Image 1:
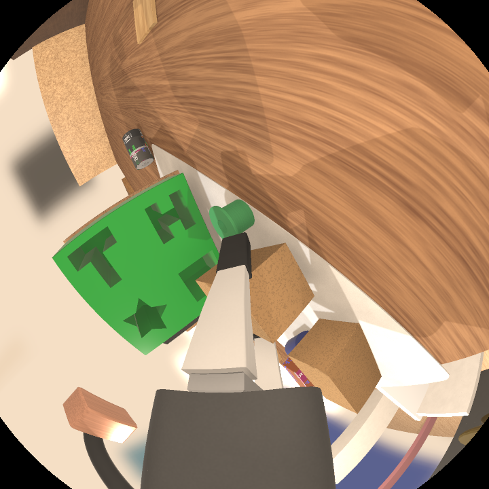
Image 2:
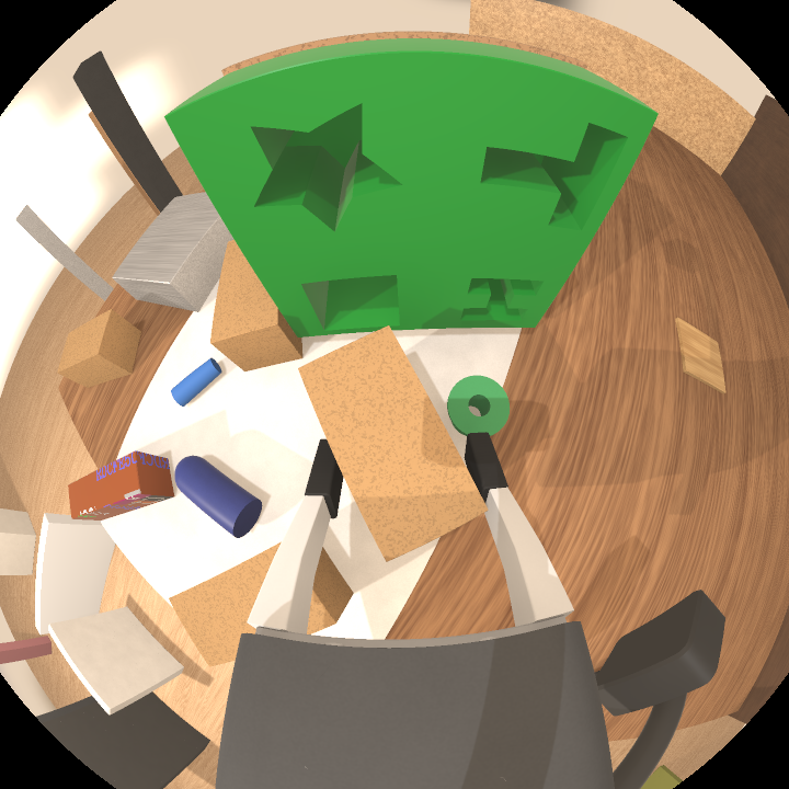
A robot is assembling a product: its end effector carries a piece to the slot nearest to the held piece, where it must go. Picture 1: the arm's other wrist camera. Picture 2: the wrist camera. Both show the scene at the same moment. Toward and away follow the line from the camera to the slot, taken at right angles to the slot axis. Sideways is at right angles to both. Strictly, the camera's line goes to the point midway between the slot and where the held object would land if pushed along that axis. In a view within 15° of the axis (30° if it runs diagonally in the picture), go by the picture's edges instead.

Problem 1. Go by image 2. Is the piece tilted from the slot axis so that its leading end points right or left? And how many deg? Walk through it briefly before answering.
Leading end at (351, 364)
50 mm back along its center line: (397, 459)
If it were straight, that would be at (350, 470)
The difference has a component of 46.9 px right
At about 2.28 px/mm, that's 46.9 / 2.28 = 20.6 mm
Its rear end leans asin(20.6 / 50) = 24° that way, so its leading end points left
=> Left, 24°
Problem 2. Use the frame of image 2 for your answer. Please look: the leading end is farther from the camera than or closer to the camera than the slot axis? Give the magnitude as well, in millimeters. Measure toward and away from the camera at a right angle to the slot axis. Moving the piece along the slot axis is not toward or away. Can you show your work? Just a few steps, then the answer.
Image 2: leading end at (351, 364), slot at (355, 306)
Image 1: leading end at (225, 284), slot at (204, 277)
Let g be the gap along the axis, d the offset away from image 2's camera, and s the offset to the right in image 2
s ≈ -1.0 mm
In image 2 it looks 28.2 mm out along the axis: 0.82 g + 0.58 d = 28.2
In image 1 it looks -7.3 mm across the axis (down is positive): -0.9 d - 0.44 s = -7.3
Solving: g = 28.3 mm, d = 8.6 mm
=> Farther, 8.6 mm
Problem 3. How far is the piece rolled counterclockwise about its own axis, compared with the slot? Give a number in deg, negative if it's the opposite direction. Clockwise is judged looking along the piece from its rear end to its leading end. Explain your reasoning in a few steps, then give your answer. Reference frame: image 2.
Across its leading end, its midline runs from (311, 383) to (390, 346)
Matched to the slot, that would run from (312, 384) to (390, 346)
So it's rolled about 0°
=> 0
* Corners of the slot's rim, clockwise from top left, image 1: (178, 273), (212, 249), (226, 279), (197, 302)
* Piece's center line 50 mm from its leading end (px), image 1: (250, 289)
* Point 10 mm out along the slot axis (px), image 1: (208, 280)
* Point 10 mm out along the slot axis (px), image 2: (354, 322)
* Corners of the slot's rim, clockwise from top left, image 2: (301, 283), (396, 275), (399, 325), (324, 330)
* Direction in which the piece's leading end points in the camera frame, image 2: [-0.44, -0.86, 0.26]
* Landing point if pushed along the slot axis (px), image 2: (352, 315)
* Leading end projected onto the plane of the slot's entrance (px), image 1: (211, 274)
